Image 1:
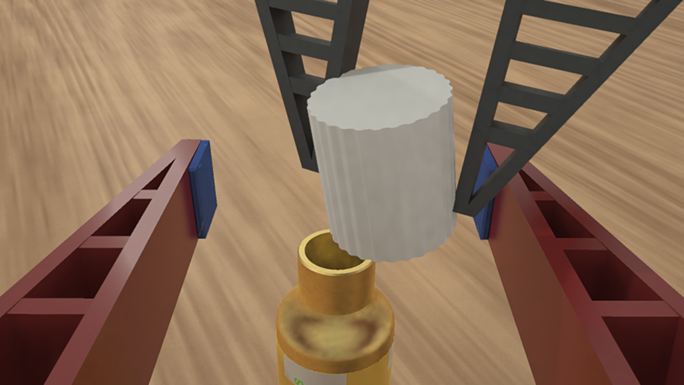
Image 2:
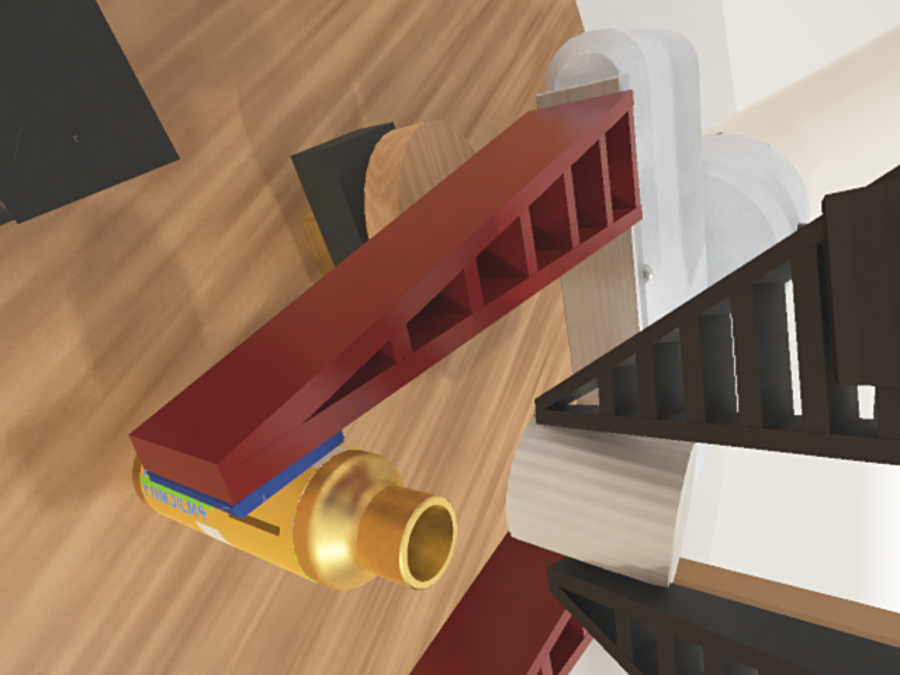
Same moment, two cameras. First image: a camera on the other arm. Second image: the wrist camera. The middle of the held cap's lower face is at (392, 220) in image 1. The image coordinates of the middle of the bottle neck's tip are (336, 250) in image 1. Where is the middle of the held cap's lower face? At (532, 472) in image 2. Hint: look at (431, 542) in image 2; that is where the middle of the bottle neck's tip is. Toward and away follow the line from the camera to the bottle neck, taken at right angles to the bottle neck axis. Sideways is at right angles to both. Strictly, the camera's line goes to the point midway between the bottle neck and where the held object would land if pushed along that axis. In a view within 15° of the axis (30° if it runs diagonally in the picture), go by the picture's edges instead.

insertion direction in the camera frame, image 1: [-0.02, 0.86, 0.51]
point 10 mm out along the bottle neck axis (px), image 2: (482, 558)
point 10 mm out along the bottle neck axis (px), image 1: (337, 205)
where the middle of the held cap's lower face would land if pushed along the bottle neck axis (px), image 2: (458, 458)
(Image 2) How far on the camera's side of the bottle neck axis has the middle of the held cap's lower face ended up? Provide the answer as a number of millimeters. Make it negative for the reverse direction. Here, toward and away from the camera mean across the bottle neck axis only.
-2.0
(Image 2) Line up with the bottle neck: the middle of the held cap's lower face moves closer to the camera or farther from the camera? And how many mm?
2.0 mm closer
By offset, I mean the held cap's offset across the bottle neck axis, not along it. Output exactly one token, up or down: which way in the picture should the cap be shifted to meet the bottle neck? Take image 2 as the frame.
down
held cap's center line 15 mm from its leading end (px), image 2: (629, 499)
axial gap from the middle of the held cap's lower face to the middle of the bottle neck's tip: 14.4 mm
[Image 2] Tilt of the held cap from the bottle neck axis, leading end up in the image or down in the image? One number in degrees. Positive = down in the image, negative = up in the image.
-3
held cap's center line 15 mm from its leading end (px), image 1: (383, 139)
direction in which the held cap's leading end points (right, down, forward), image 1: [0.13, 0.82, 0.56]
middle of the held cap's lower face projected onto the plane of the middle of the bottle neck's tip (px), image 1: (387, 290)
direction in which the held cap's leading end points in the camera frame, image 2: [-0.86, -0.14, 0.48]
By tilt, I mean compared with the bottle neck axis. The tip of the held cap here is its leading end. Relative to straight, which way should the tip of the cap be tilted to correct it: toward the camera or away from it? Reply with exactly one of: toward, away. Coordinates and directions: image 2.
away
